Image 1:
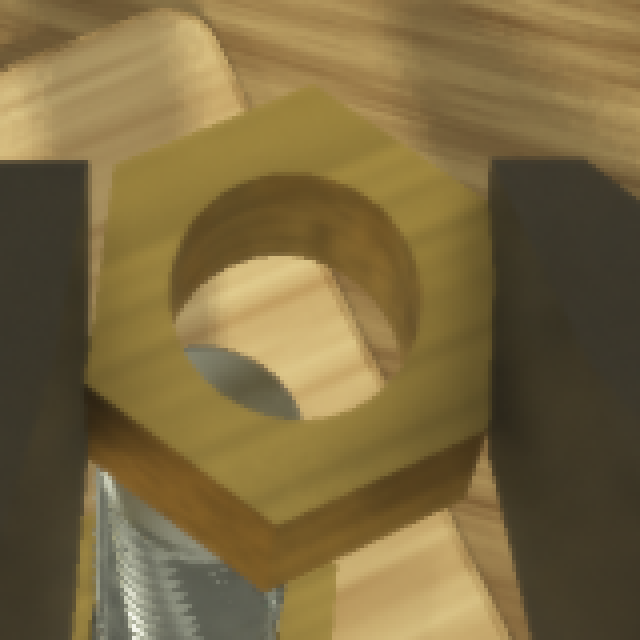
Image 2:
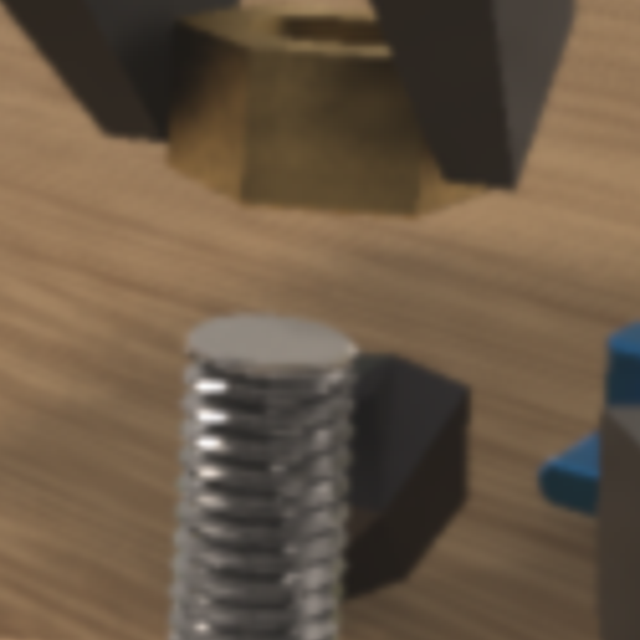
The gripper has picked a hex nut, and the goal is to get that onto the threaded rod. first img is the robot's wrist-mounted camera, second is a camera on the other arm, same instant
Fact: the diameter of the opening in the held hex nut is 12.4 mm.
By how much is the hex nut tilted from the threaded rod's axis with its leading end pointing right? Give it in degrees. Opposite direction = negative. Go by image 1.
0
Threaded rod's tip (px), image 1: x=204, y=446
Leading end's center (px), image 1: x=283, y=371
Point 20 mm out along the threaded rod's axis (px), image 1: x=219, y=302
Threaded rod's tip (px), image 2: x=271, y=338
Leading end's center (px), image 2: x=328, y=179
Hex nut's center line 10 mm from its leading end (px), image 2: x=337, y=32
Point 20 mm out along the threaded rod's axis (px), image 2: x=289, y=50
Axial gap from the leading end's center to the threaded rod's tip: 11.7 mm
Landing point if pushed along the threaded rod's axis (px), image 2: x=318, y=350
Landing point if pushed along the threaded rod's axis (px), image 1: x=270, y=451
